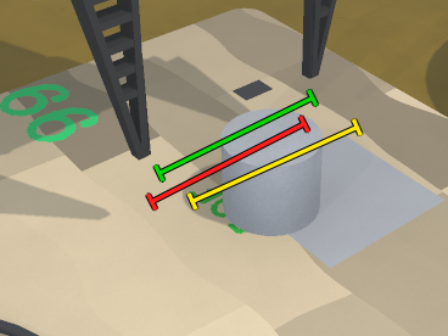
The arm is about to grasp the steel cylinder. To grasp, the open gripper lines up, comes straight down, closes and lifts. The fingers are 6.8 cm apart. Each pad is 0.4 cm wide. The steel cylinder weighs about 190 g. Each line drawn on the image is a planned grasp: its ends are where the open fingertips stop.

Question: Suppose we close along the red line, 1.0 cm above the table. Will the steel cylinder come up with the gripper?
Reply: No
